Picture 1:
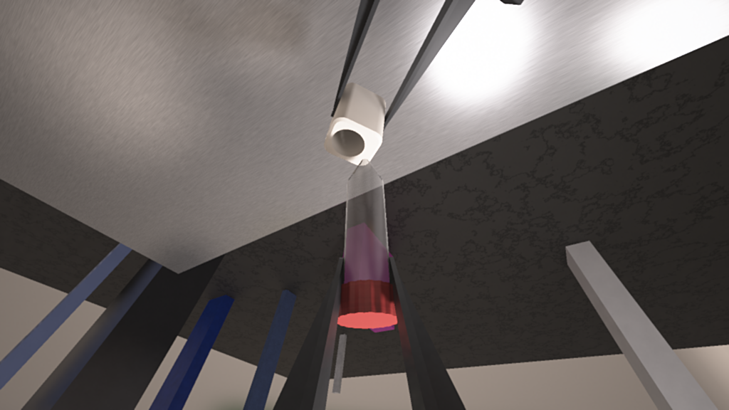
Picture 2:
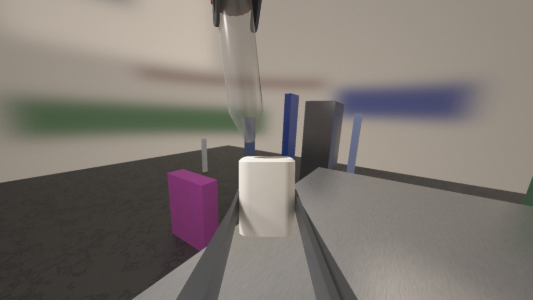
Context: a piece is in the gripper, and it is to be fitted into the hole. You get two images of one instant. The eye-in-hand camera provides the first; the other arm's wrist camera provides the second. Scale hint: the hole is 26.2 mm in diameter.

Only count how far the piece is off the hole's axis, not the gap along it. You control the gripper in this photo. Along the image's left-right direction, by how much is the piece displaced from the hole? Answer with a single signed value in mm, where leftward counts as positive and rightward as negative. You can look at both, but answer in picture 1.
-15.4 mm

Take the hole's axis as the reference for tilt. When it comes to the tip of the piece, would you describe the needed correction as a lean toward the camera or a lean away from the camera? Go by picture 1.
Toward

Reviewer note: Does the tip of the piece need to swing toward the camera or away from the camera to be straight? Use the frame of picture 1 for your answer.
The tip needs to swing 2° toward the camera.

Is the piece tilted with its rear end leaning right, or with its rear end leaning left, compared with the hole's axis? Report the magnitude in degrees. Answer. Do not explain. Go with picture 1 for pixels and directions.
7 degrees right

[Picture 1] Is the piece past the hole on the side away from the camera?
Yes

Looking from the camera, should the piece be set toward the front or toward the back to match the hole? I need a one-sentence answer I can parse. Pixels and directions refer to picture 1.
It should be set toward the front.
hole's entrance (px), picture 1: (348, 143)
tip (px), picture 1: (365, 161)
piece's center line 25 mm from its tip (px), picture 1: (365, 186)
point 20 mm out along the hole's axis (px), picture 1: (344, 161)
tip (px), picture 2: (249, 142)
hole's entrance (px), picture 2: (270, 157)
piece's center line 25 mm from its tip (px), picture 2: (246, 109)
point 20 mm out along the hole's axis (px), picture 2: (271, 131)
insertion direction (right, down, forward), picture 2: [0.00, 1.00, 0.04]
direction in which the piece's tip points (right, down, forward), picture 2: [0.11, 0.99, 0.10]
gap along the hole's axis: 11.5 mm
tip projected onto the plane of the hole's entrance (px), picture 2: (250, 157)
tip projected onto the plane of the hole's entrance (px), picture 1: (366, 152)

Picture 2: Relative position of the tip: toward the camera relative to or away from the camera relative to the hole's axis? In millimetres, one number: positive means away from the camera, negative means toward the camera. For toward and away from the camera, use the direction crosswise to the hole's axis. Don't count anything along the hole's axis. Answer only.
0.8
